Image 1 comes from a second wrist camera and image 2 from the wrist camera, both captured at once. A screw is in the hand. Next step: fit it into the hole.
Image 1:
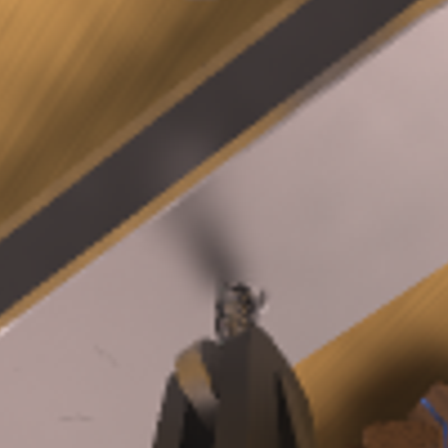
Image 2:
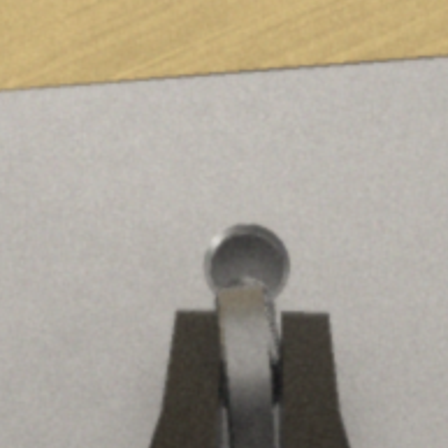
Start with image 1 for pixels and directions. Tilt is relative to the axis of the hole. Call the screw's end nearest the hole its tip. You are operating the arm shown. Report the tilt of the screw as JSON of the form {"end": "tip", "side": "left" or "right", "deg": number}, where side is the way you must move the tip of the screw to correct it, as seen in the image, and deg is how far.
{"end": "tip", "side": "left", "deg": 8.2}
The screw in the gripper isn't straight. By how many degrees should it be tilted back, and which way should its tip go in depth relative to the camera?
23.5°, tip toward the camera
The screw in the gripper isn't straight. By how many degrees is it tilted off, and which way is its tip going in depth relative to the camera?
23.5°, tip away from the camera
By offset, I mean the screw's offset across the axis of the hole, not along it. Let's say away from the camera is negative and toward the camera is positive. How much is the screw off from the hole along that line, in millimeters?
+3.2 mm
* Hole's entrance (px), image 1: (244, 305)
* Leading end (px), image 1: (235, 298)
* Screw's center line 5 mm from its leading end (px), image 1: (236, 318)
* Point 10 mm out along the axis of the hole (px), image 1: (267, 365)
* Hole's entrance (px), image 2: (246, 266)
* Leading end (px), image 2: (244, 304)
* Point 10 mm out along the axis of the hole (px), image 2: (246, 247)
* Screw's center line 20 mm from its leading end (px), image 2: (249, 390)
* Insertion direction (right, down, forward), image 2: [0.01, 0.11, 0.99]
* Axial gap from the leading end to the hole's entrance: 1.1 mm
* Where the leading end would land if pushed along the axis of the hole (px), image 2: (244, 306)
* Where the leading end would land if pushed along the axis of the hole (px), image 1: (232, 292)
